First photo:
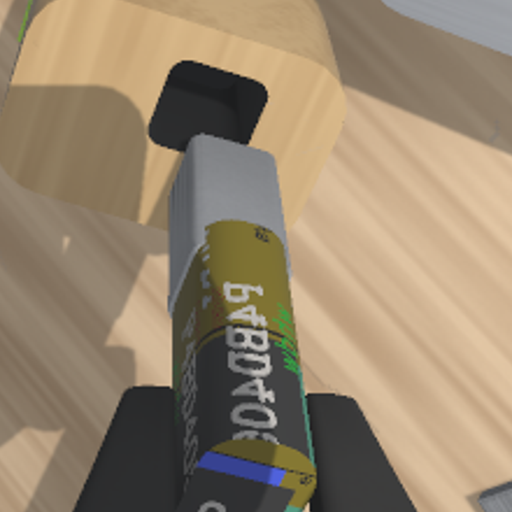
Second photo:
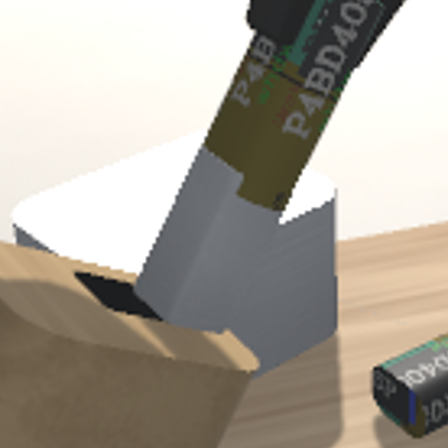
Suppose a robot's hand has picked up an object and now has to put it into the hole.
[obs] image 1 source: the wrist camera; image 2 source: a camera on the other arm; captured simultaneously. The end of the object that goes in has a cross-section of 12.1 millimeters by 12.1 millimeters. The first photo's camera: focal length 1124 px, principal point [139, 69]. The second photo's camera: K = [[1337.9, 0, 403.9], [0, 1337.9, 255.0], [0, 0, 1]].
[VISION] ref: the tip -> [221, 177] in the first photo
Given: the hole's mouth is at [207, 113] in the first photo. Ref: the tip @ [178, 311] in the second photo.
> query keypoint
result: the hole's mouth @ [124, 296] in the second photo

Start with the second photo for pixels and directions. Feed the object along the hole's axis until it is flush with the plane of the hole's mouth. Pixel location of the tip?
[171, 324]

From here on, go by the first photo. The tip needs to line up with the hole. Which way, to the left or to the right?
Left

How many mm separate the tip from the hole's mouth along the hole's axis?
2.3 mm

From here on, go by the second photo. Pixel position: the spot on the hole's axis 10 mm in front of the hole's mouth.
[151, 239]

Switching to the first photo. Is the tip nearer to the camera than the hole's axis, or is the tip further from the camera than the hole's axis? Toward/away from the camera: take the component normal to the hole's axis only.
Further

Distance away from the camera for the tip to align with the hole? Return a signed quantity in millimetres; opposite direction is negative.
-8.7

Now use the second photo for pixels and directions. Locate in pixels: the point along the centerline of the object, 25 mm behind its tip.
[248, 165]

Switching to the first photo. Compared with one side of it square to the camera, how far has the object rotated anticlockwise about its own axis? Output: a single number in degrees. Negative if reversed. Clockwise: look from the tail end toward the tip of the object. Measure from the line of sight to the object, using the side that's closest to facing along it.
-22

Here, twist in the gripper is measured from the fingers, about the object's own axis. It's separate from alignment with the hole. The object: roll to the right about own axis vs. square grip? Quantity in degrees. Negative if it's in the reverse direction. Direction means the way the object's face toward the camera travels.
15

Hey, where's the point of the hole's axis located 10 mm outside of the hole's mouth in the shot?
[209, 153]

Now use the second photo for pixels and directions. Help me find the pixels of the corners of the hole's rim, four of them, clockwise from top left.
[67, 268], [140, 284], [181, 325], [107, 310]

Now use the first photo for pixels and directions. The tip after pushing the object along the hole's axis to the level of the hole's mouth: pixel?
[221, 167]

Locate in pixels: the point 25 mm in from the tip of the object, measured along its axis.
[229, 295]

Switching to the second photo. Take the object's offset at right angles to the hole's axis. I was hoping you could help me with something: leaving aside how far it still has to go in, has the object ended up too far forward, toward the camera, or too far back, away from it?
forward

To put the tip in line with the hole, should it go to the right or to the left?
Left
